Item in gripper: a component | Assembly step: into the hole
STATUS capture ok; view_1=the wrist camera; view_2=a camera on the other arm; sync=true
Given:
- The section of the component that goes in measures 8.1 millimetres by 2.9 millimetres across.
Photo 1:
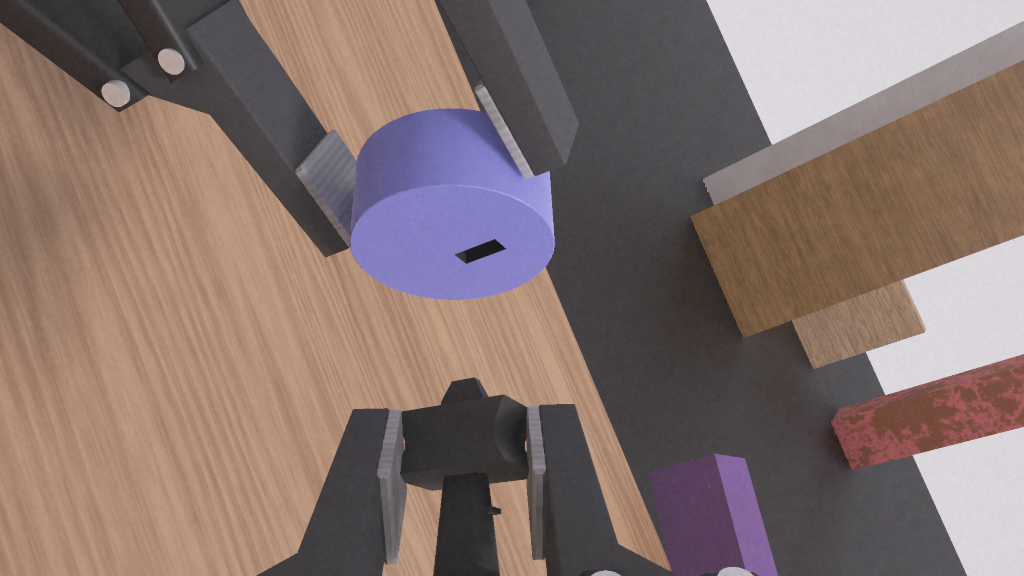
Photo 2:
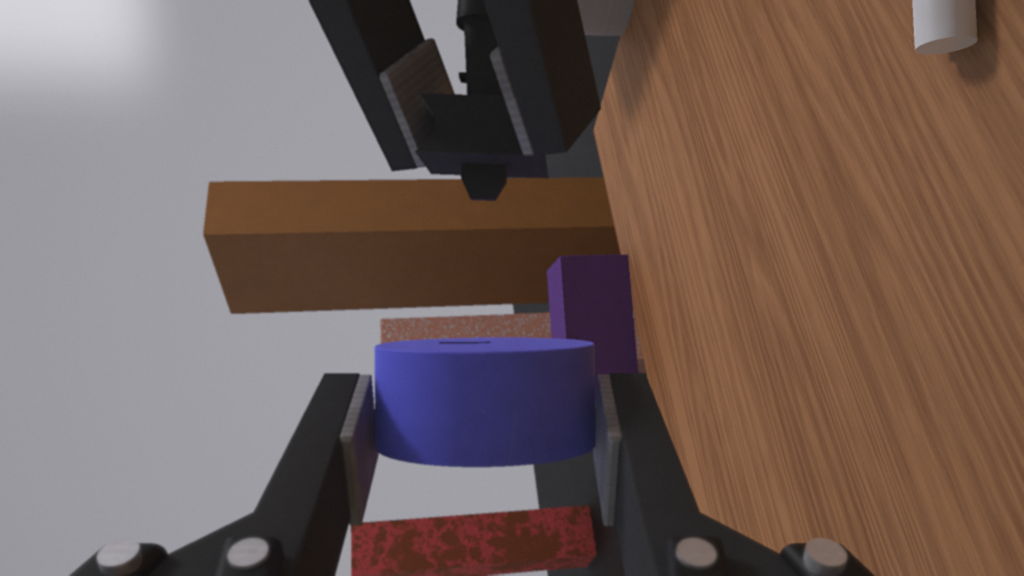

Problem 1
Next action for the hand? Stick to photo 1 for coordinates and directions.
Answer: Tilt the component's back end 7 degrees to the near side, pivoting on its leading end. Twist it 6 degrees counterclockwise, as seen from its back end. Move the component 0.3 cm right and 0.2 cm to the near side. Then push it straight in.

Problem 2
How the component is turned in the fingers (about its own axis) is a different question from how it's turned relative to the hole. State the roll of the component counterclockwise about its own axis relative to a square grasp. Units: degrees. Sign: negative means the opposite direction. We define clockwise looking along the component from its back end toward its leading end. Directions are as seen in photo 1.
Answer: 27

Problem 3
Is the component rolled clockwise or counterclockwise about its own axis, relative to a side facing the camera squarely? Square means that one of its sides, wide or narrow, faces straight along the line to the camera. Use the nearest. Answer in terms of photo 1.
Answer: Counterclockwise
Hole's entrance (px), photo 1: [480, 251]
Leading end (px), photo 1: [465, 380]
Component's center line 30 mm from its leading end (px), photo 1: [466, 561]
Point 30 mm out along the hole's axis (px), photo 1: [482, 398]
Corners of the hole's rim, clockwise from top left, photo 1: [454, 254], [495, 238], [506, 248], [466, 264]
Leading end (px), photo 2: [482, 199]
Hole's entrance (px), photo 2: [464, 342]
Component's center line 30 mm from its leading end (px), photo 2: [492, 39]
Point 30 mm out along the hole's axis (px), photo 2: [463, 175]
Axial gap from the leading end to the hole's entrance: 2.6 cm
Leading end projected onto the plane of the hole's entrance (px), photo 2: [484, 342]
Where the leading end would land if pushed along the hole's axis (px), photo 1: [465, 257]
